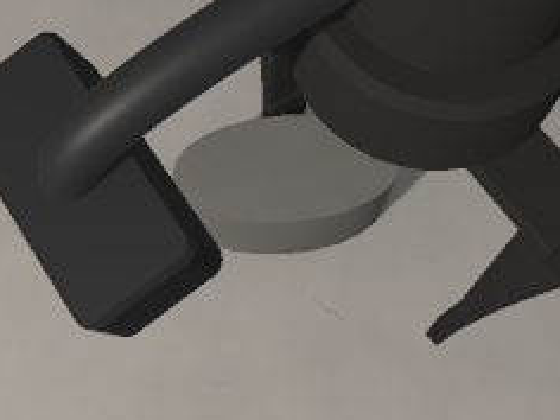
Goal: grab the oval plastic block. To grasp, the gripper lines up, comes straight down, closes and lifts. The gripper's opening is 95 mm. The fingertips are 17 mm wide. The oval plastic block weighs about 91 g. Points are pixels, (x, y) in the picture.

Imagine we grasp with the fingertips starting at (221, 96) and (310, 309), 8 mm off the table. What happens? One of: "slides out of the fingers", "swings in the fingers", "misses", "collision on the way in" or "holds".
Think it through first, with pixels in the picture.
Way in: clear.
The fingers overlap it by 30 mm from their tips.
Width at the pads: 44 mm
Once gripped, the pads press on it about 5° from head-on.
Weight: about 91 g
Center of mass: (284, 186), 7 mm horizontally from the middle of where it's gripped
The pads can hold that.
Answer: holds
